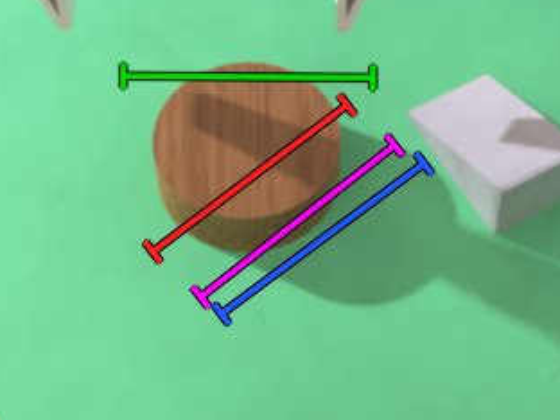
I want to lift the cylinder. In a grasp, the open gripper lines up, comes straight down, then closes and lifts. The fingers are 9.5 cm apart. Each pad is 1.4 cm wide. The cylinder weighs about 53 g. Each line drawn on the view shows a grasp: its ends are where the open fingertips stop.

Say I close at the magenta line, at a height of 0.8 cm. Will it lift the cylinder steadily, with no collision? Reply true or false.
false
